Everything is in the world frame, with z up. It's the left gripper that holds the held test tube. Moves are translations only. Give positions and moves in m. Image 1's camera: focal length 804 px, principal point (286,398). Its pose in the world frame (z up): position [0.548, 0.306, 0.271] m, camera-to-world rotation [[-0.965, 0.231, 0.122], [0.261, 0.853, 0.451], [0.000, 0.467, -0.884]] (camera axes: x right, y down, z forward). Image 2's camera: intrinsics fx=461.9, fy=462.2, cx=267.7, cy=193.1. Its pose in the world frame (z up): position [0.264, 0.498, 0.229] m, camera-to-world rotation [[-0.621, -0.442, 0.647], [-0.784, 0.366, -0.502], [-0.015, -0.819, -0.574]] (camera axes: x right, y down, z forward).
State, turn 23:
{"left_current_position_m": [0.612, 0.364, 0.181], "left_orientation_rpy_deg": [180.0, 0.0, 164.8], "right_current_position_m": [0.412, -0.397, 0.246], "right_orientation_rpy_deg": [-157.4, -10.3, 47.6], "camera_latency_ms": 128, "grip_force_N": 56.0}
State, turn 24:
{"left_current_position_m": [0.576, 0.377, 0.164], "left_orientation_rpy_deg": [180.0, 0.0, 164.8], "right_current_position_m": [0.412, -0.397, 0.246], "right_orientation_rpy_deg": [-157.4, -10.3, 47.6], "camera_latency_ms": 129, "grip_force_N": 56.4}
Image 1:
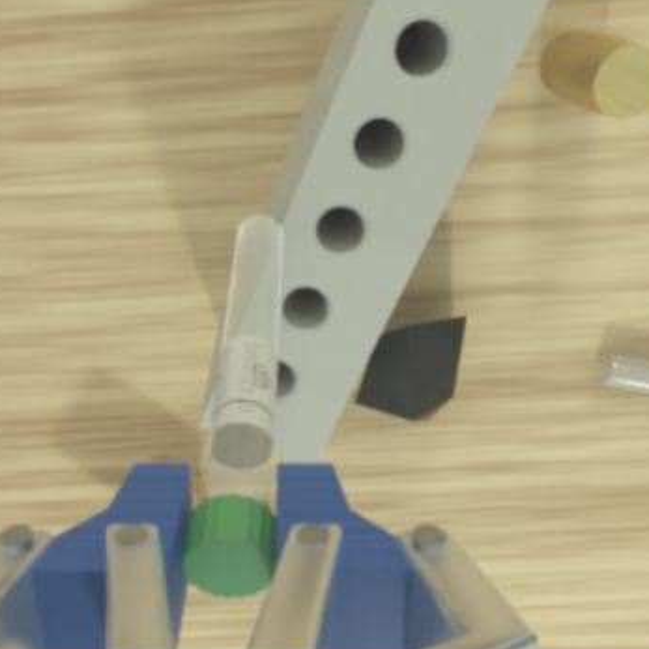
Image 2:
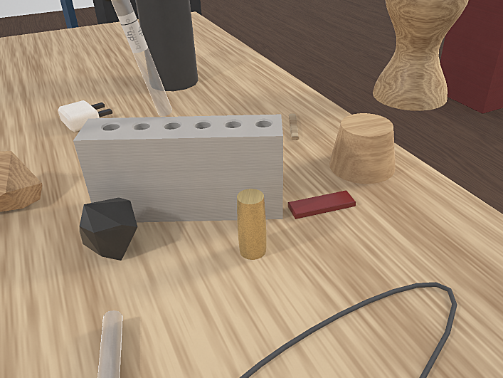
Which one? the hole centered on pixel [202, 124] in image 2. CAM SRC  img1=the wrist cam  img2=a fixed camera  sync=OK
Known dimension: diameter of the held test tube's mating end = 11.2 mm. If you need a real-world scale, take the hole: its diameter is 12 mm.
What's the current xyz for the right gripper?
[0.412, -0.397, 0.246]
